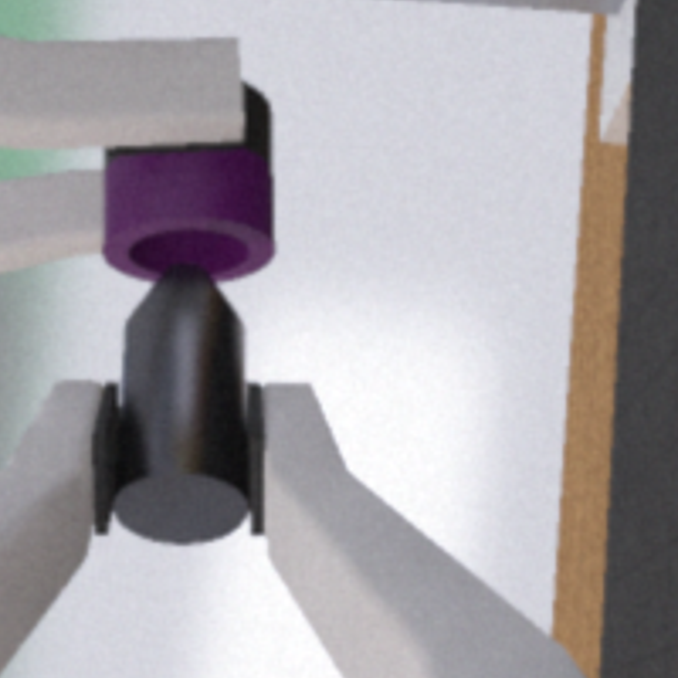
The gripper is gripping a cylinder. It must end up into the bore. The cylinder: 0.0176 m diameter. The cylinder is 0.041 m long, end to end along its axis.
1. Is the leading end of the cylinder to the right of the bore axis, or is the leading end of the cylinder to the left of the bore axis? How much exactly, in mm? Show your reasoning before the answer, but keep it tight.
Tip at (186, 279), bore at (188, 254)
Gap along the axis ≈ 6.5 mm
Pushed straight in, it lands at (185, 239)
Its miss has a component of 3.0 px left
Scale that way ≈ 6.52 px/mm
Offset = 3.0 / 6.52 = 0.5 mm
Answer: Left, 0.5 mm
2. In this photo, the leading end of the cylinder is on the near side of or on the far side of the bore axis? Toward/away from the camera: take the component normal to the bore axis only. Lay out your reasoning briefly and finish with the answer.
Tip at (186, 279), bore at (188, 254)
Gap along the axis ≈ 6.5 mm
Pushed straight in, it lands at (185, 239)
Its miss has a component of 14.7 px to the near side
Scale that way ≈ 2.58 px/mm
Offset = 14.7 / 2.58 = 5.7 mm
Answer: Near side
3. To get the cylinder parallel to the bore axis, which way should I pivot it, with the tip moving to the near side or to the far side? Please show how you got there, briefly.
If it were straight, the cylinder would be seen about 69° from end-on
It's seen about 47° from end-on
Its rear end leans 69 - 47 = 22° to the near side, so its tip points to the far side
Answer: Near side
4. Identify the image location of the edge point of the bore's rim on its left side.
(127, 254)
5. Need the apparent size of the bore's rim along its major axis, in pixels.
122 px
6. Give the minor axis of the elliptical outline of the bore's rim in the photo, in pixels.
47 px
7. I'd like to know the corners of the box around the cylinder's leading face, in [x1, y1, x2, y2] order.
[161, 262, 211, 296]
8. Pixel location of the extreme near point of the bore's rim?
(188, 229)
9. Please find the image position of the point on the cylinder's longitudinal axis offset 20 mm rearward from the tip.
(183, 385)
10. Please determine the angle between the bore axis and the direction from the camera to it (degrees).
67 degrees
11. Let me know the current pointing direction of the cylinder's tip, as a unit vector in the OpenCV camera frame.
[0.03, -0.81, 0.58]
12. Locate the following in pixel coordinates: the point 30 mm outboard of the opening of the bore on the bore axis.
(190, 441)
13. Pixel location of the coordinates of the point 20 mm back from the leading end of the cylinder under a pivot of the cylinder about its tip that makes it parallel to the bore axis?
(186, 408)
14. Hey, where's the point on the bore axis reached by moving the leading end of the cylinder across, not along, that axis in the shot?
(189, 293)
